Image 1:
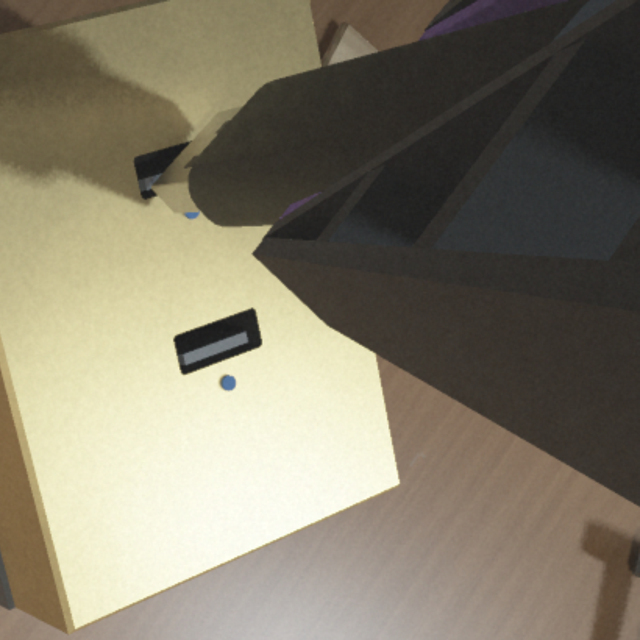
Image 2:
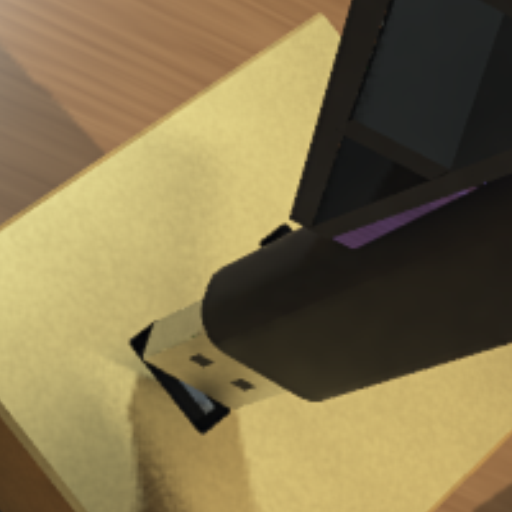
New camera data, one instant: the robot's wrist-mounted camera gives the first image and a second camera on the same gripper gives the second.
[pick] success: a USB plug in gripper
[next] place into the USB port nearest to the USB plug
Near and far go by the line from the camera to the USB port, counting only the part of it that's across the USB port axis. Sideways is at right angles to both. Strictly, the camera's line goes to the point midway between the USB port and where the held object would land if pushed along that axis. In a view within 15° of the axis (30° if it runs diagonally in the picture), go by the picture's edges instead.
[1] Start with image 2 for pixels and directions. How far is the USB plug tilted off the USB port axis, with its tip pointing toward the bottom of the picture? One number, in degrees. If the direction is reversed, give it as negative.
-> -9.8
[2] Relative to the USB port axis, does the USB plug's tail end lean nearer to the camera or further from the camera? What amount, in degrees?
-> further, 1.0 degrees
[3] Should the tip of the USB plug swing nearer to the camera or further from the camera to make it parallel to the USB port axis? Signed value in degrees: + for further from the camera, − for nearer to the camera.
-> 1.0
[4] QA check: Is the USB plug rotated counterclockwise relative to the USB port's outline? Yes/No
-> Yes
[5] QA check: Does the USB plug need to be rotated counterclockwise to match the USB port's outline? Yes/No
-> No
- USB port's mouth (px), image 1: [181, 166]
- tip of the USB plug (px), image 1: [196, 162]
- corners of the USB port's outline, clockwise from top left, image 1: [132, 157], [219, 132], [227, 174], [142, 200]
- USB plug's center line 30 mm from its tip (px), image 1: [358, 137]
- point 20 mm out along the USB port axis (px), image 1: [302, 140]
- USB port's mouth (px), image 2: [180, 376]
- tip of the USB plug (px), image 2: [193, 366]
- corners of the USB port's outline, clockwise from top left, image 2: [126, 341], [159, 317], [232, 410], [201, 436]
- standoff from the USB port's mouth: 3 mm
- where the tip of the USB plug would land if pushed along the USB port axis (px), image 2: [180, 376]
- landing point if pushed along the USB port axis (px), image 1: [181, 166]
